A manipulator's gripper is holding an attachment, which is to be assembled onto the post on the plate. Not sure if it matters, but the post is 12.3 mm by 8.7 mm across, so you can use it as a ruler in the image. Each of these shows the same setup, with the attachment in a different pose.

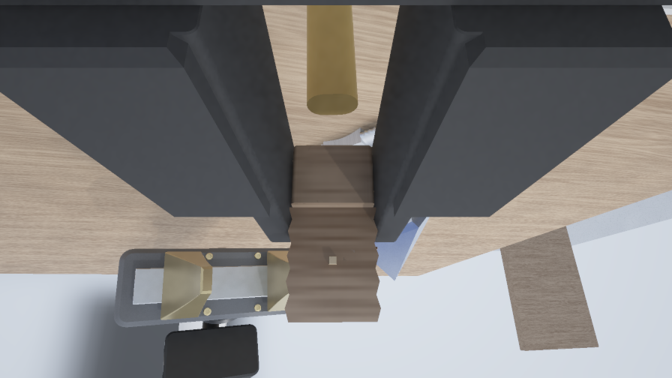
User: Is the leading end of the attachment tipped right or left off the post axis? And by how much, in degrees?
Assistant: 1.6° right

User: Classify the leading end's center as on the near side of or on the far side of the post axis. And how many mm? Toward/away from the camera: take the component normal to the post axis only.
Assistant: 4.8 mm to the far side

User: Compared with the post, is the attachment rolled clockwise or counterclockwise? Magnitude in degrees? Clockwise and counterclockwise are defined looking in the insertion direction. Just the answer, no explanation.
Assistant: 0.0°

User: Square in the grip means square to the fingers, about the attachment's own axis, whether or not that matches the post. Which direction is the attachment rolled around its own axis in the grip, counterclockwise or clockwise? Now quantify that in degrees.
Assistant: 0.0°

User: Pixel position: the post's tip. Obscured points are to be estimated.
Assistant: [332, 104]

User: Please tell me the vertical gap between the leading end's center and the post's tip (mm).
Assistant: 11.7

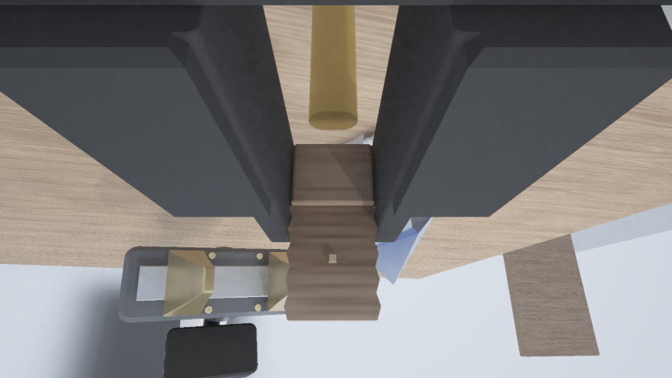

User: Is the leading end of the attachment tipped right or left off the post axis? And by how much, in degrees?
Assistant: 0.0°

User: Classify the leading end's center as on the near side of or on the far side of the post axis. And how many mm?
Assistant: 0.0 mm

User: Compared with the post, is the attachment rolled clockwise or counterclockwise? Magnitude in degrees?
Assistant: 0.0°

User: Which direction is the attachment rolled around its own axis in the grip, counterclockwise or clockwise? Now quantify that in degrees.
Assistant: 0.0°

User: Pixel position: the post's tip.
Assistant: [333, 121]

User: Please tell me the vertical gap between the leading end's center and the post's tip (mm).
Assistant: 10.1

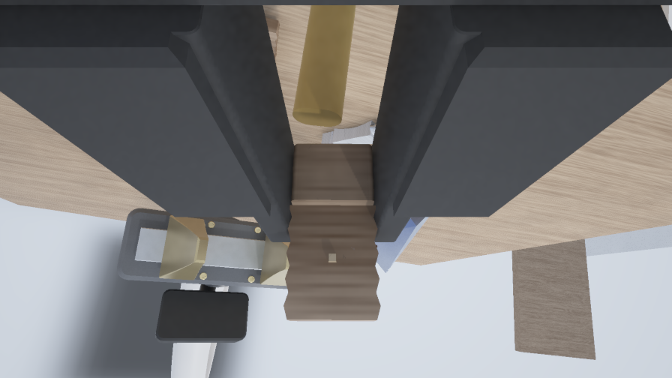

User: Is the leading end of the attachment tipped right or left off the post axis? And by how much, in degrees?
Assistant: 6.0° left

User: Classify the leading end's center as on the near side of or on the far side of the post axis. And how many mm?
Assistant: 0.3 mm to the far side

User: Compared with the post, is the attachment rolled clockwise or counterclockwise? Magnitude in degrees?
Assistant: 0.0°

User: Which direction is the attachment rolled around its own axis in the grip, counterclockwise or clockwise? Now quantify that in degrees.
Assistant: 0.0°

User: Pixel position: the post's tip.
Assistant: [317, 117]

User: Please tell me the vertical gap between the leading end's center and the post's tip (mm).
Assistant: 9.8

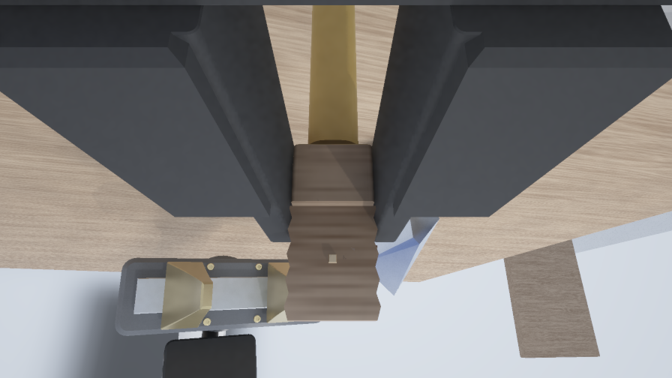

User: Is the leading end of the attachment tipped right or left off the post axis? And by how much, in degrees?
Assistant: 0.0°

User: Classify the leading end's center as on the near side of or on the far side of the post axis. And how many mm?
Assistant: 0.0 mm

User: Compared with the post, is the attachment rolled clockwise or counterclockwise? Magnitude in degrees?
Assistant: 0.0°

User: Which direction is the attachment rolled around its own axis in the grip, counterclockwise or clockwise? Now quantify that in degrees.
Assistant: 0.0°

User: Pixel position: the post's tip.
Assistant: [333, 148]

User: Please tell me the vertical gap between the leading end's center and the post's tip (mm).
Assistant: 2.3

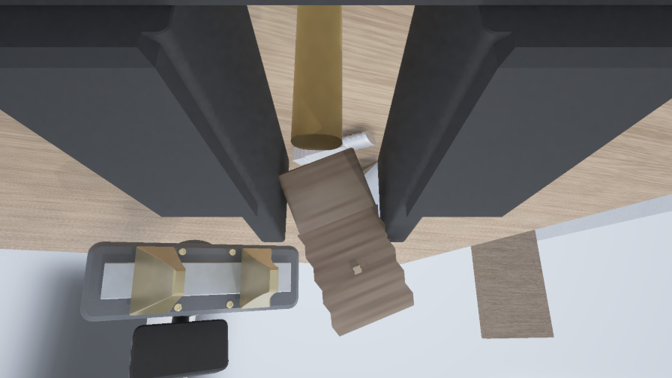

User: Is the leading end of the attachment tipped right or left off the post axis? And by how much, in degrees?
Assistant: 22.4° left

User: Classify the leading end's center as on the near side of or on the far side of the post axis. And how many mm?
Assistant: 0.0 mm

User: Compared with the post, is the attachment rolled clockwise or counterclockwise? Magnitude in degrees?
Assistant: 4.4° counterclockwise

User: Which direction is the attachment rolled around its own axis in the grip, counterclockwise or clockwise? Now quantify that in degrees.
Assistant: 2.9° clockwise

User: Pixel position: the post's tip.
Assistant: [316, 142]

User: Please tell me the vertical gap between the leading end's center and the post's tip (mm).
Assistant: 5.9

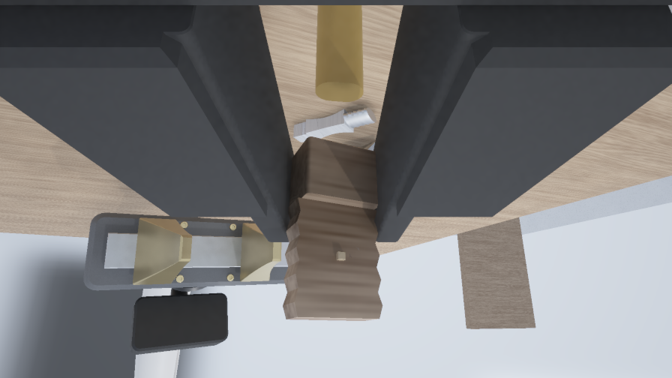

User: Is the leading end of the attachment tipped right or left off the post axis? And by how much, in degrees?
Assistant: 1.0° left

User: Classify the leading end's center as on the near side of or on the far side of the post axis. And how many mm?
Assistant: 0.9 mm to the far side

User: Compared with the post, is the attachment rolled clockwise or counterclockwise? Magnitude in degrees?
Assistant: 18.9° clockwise

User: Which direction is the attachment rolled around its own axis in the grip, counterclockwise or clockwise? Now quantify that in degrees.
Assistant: 25.2° clockwise

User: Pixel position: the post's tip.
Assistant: [339, 92]

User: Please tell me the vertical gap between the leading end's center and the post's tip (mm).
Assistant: 17.4

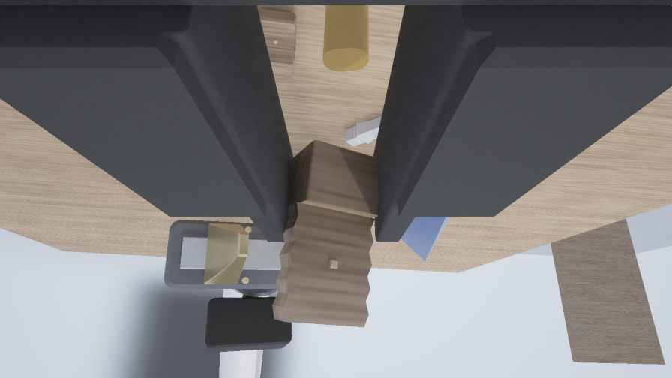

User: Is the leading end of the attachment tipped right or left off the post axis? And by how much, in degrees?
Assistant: 3.6° right

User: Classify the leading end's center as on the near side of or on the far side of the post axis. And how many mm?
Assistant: 0.6 mm to the far side

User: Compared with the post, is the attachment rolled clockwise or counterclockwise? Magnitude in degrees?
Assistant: 32.7° clockwise

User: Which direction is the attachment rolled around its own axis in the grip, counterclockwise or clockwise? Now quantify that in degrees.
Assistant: 26.5° clockwise

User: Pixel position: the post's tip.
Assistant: [345, 60]

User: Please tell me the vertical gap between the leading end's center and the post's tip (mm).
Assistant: 28.9

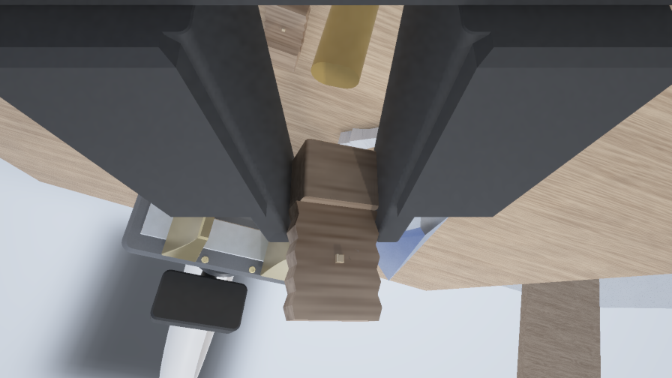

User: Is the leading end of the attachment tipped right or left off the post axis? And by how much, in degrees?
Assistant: 13.2° left

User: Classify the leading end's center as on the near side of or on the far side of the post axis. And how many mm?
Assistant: 4.7 mm to the far side

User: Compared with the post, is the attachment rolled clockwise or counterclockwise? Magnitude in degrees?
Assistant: 21.3° clockwise

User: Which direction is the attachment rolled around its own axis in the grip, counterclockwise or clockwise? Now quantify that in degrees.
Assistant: 21.3° clockwise

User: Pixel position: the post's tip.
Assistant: [334, 75]

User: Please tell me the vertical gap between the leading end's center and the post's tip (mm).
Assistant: 19.1
